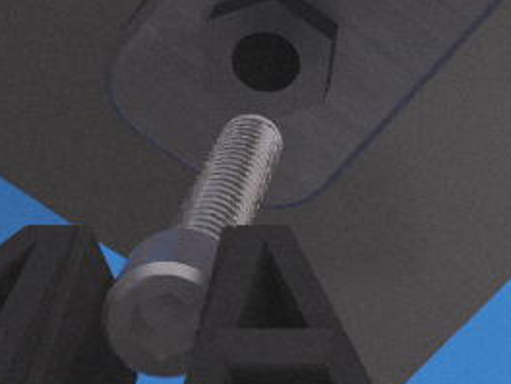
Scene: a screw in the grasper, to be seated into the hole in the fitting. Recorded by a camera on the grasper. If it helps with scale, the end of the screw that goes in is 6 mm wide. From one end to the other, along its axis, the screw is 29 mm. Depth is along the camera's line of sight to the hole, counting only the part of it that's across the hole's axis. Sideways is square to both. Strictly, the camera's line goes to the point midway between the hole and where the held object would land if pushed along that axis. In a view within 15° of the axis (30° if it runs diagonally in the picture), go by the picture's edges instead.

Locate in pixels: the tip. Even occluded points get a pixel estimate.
(251, 142)
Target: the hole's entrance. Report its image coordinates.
(265, 62)
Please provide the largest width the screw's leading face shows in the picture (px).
62 px
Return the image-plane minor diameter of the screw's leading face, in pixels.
57 px
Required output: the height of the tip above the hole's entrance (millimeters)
6.5 mm
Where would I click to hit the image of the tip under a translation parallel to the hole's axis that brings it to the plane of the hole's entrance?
(267, 104)
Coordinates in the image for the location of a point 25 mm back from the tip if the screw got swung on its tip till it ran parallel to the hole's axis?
(169, 333)
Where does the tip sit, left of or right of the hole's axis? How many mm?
Right, 1.8 mm
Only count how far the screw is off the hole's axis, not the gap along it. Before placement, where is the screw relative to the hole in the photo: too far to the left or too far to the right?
It's too far to the right.
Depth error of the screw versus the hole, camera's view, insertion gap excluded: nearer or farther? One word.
farther
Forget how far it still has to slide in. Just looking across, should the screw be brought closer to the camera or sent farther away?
closer
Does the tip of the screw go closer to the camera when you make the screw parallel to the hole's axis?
Yes
